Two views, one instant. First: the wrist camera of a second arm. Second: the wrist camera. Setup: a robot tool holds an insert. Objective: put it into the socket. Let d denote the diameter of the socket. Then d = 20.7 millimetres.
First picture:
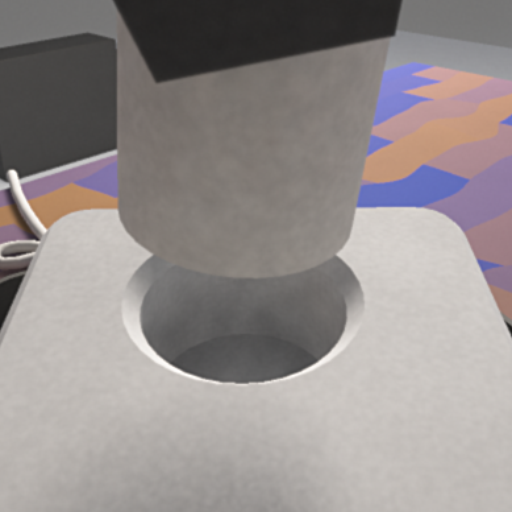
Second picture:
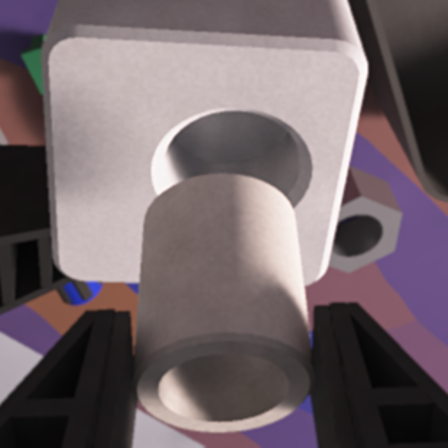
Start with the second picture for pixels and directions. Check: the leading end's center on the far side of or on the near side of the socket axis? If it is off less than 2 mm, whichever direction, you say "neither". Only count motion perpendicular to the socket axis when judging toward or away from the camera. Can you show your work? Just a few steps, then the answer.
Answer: The second picture: leading end at [219, 226], socket at [232, 173]
The first picture: leading end at [236, 207], socket at [243, 294]
Let g be the gap along the axis, d the offset away from the second picture's camera, and s the offset to the right in the second picture
s ≈ -2.0 mm
In the second picture it looks 7.0 mm out along the axis: 0.65 g + 0.76 d + 0.01 s = 7.0
In the first picture it looks -0.5 mm across the axis (right is positive): 1.0 d - 0.08 s = -0.5
Solving: g = 11.6 mm, d = -0.7 mm
Answer: neither

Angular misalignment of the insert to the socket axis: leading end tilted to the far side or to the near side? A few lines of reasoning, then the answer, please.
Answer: If it were straight, the insert would be seen about 44° from end-on
It's seen about 50° from end-on
Its back end leans 50 - 44 = 6° to the far side, so its leading end points to the near side
Answer: Near side
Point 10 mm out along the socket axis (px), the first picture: [241, 209]
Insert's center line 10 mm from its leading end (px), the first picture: [246, 101]
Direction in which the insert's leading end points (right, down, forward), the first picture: [-0.10, 0.85, 0.52]
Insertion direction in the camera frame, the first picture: [0.00, 0.84, 0.54]
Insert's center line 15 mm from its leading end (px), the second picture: [222, 324]
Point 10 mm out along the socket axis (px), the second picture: [234, 221]
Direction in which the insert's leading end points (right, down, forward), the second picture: [-0.04, -0.61, 0.79]
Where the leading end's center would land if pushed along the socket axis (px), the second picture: [218, 170]
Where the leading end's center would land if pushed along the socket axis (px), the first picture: [238, 308]

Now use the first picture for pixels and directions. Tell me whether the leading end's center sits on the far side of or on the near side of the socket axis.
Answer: Near side

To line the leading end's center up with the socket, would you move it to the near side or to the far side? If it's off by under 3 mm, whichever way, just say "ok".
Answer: ok
